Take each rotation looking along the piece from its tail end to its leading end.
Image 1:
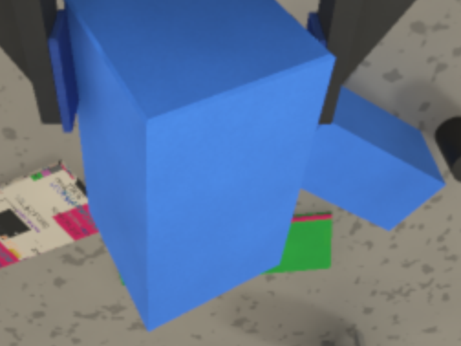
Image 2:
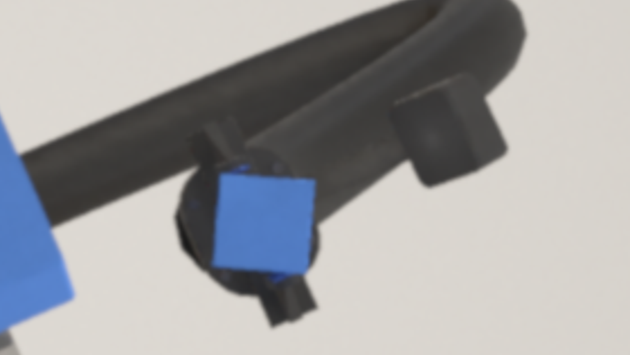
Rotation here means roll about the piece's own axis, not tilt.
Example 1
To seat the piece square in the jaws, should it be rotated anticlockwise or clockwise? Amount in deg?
Clockwise, 28°
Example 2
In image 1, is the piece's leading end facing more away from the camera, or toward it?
Away
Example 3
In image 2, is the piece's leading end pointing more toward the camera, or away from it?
Toward
